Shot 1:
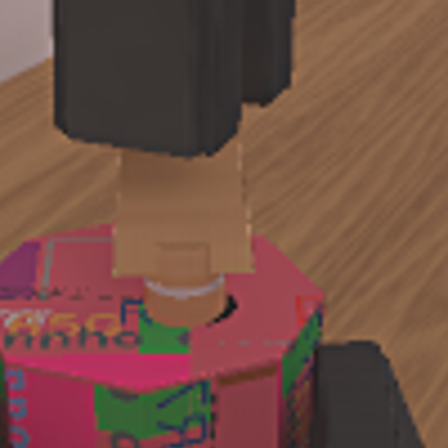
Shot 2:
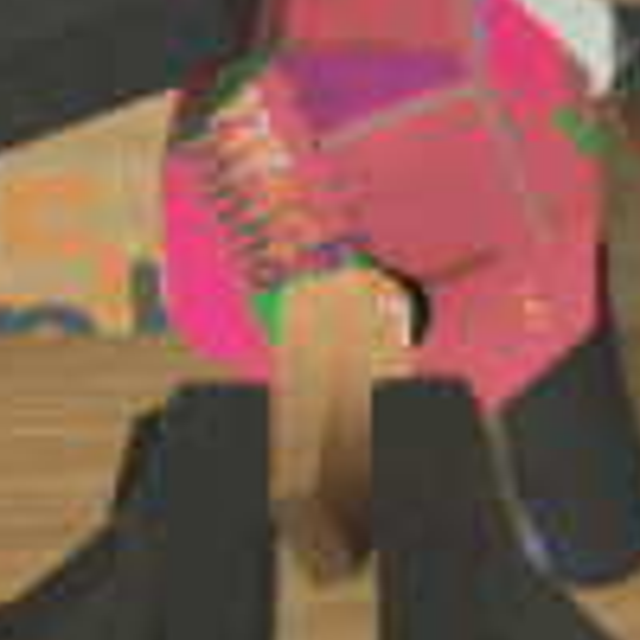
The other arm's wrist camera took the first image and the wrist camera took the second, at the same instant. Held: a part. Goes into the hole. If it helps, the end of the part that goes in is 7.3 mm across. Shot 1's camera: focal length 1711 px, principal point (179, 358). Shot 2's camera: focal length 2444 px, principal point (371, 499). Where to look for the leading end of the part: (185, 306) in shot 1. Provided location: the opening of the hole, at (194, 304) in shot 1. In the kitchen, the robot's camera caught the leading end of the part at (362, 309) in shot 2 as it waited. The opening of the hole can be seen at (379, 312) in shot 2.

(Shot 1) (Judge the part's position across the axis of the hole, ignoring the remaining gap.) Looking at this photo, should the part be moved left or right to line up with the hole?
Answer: It should be moved right.
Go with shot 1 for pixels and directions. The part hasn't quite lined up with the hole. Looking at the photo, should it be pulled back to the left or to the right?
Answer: It should be pulled back to the right.
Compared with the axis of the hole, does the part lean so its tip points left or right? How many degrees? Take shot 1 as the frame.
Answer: 1 degree right
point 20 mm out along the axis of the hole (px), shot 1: (193, 98)
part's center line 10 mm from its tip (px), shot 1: (181, 209)
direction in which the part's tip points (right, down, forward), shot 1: [0.03, 0.83, 0.56]
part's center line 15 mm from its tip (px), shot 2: (337, 425)
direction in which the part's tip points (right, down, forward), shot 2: [0.11, -0.58, 0.81]
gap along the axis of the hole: 0.4 mm
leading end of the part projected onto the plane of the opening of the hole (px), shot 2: (362, 307)
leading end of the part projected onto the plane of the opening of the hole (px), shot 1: (185, 310)
